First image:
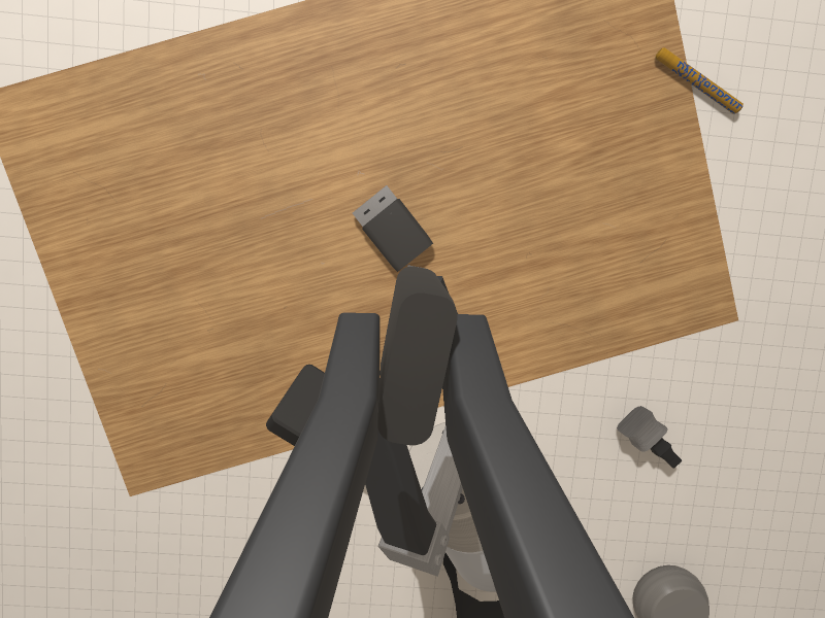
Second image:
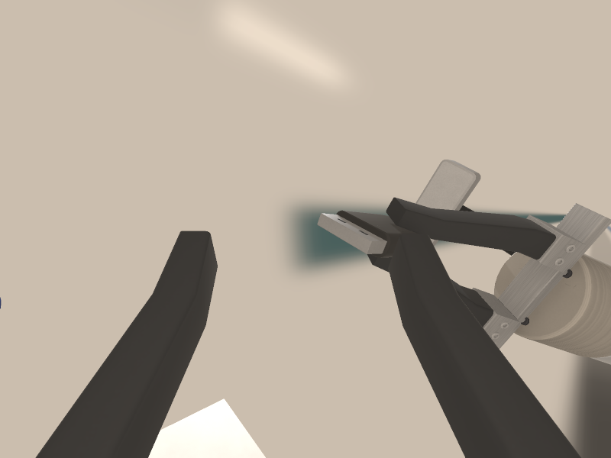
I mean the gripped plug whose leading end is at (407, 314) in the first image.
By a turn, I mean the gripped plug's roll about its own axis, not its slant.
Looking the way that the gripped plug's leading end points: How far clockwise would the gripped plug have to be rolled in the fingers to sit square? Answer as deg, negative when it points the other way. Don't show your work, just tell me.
-10
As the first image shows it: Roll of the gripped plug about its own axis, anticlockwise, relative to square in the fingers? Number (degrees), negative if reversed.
-10
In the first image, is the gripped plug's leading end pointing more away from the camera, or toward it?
away
